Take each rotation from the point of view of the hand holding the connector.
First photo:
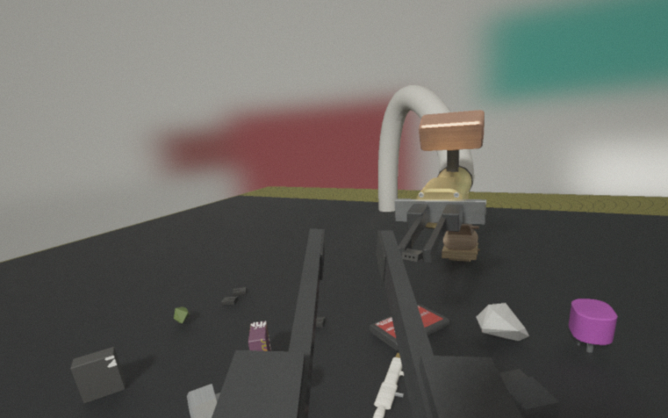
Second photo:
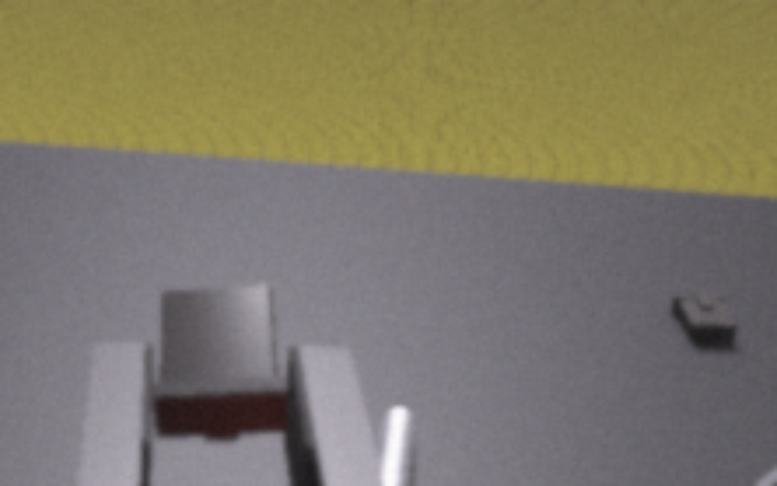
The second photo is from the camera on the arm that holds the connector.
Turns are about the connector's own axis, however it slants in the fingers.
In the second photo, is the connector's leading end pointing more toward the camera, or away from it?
Away
